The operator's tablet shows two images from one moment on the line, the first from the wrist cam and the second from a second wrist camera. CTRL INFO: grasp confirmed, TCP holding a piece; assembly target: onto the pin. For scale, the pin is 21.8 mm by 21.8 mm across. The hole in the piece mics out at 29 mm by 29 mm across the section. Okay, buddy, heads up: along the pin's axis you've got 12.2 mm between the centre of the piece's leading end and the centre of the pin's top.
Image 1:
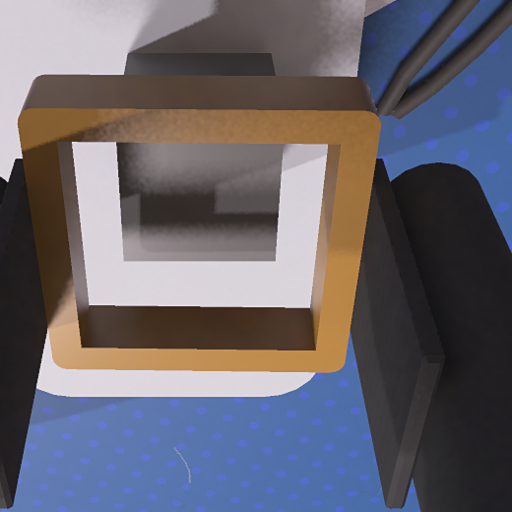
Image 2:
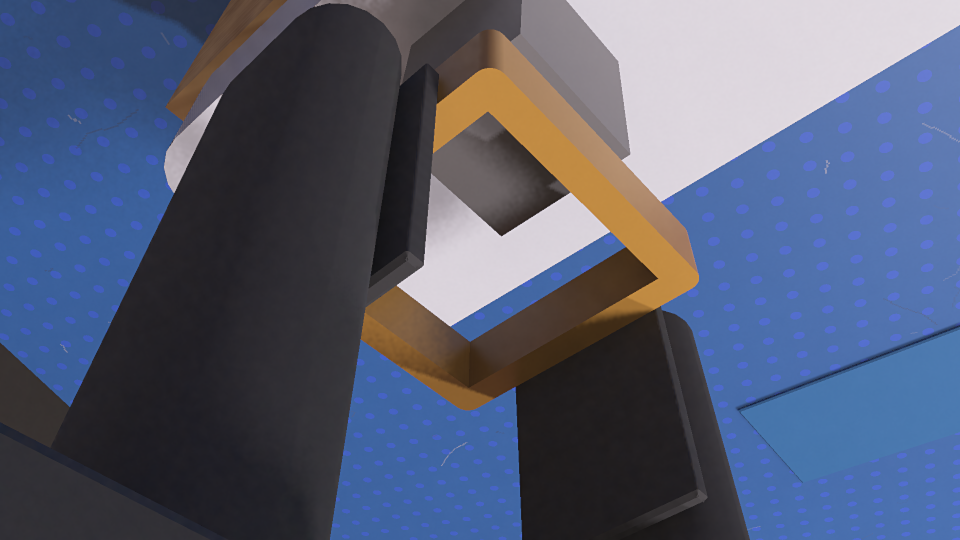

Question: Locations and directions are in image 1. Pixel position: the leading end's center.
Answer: [199, 215]
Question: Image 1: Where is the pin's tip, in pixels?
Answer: [199, 196]
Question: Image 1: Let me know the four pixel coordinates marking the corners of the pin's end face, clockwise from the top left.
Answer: [114, 122], [284, 122], [275, 261], [123, 261]
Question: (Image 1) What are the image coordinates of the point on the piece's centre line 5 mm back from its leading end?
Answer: [198, 239]
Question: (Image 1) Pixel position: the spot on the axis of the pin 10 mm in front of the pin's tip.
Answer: [199, 236]
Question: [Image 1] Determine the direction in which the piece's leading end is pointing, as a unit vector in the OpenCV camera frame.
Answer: [0.02, -0.62, 0.79]
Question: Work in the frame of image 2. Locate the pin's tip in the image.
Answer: [510, 145]
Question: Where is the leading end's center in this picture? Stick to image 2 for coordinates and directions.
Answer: [478, 224]
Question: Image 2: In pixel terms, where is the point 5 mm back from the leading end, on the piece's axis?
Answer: [477, 251]
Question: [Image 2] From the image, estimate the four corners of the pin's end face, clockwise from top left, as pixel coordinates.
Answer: [389, 135], [520, 33], [630, 154], [501, 236]
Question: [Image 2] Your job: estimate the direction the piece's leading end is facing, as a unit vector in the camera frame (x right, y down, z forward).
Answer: [0.01, -0.67, 0.74]
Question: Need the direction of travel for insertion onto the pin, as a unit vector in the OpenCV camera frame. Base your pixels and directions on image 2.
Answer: [0.06, -0.68, 0.73]
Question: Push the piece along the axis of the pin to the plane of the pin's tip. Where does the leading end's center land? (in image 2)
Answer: [483, 164]
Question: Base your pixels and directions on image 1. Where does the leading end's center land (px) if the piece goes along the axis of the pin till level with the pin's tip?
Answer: [199, 166]
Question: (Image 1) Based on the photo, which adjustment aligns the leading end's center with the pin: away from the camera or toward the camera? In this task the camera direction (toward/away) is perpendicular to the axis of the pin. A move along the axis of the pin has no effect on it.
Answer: Away
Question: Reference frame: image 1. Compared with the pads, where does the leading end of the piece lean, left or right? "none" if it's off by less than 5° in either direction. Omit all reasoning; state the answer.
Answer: none
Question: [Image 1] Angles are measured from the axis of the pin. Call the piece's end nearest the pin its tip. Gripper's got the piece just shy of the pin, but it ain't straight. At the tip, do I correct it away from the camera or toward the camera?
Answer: Away
